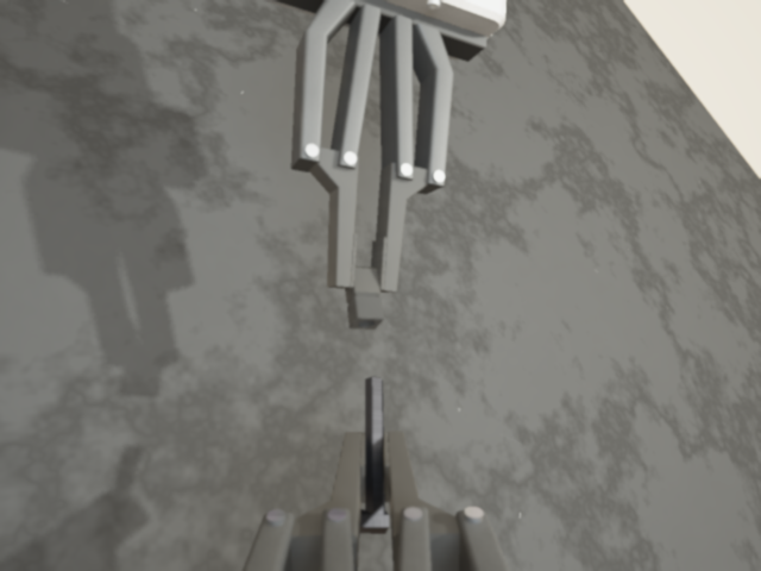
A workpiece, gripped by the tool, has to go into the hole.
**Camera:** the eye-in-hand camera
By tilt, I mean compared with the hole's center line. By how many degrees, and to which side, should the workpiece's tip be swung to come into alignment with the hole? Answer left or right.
7 degrees, left
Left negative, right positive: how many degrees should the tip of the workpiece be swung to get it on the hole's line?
-7°
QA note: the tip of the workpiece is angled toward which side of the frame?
Right
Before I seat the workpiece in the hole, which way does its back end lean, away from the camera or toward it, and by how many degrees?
Toward the camera, by 3 degrees.
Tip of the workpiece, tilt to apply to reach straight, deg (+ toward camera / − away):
3°
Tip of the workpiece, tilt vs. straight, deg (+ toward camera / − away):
-3°
